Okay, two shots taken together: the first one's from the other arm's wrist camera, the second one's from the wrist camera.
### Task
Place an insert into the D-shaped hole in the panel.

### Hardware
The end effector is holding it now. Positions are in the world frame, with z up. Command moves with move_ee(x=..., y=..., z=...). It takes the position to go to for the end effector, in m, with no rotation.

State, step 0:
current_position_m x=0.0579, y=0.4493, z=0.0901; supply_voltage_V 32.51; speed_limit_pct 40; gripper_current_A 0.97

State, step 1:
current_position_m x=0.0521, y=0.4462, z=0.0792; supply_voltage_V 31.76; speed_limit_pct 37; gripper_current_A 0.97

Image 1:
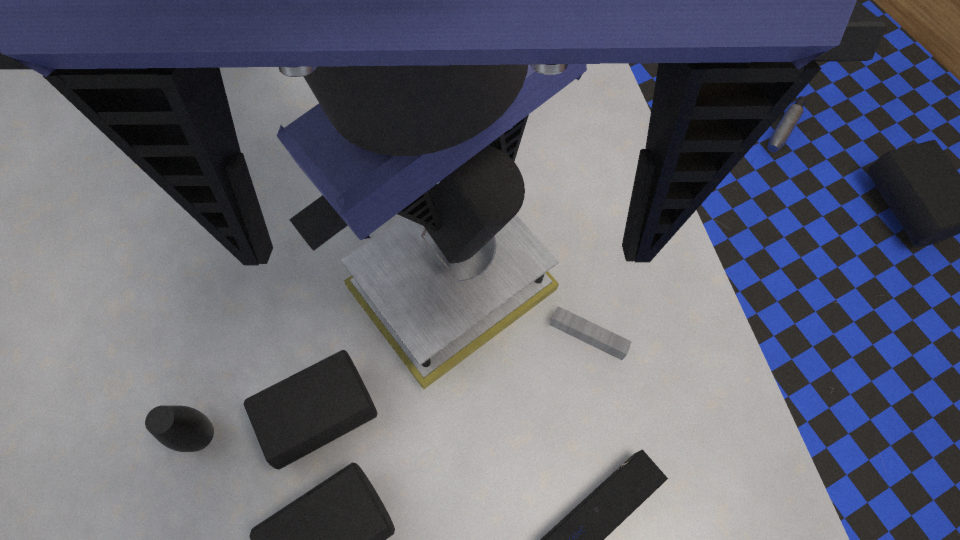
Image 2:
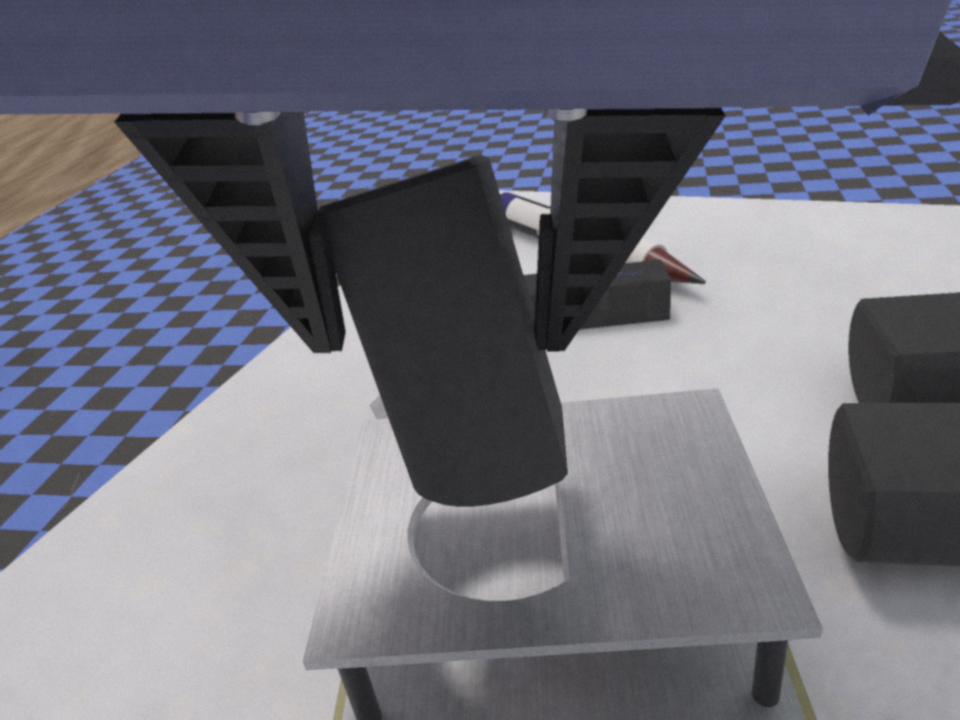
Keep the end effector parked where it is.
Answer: move_ee(x=0.0521, y=0.4462, z=0.0792)
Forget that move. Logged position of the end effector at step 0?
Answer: x=0.0579, y=0.4493, z=0.0901
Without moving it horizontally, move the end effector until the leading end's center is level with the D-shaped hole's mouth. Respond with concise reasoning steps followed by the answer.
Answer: Now at x=0.0521, y=0.4462, z=0.0792
Move by x=0.0000, y=0.0000, z=-0.0192
x: 0.0521 + 0.0000 = 0.0521
y: 0.4462 + 0.0000 = 0.4462
z: 0.0792 - 0.0192 = 0.0600
Answer: move_ee(x=0.0521, y=0.4462, z=0.0600)
